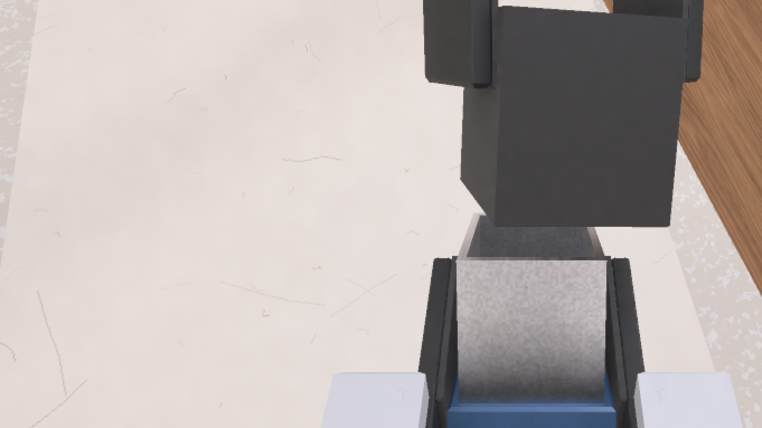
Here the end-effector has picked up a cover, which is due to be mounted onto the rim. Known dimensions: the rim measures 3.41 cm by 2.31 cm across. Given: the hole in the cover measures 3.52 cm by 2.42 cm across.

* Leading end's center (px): (552, 201)
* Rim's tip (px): (531, 233)
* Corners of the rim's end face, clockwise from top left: (473, 213), (589, 213), (606, 260), (456, 260)
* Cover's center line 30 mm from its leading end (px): (563, 24)
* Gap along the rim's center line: 6.0 mm
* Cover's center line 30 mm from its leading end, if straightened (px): (553, 24)
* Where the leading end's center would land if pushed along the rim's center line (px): (552, 235)
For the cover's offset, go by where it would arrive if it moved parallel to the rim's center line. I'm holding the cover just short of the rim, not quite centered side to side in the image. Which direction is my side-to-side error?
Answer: Rightward.
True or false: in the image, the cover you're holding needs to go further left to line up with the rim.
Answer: True
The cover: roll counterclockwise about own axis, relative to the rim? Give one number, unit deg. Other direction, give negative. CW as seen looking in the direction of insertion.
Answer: 12.8
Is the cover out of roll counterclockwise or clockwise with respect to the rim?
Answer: Counterclockwise
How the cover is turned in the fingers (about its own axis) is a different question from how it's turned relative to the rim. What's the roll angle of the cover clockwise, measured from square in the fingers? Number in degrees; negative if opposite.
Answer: 13.8
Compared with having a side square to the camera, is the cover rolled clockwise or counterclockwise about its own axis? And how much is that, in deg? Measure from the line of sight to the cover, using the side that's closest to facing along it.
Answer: Counterclockwise, 15.1°
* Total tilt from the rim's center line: 3.2°
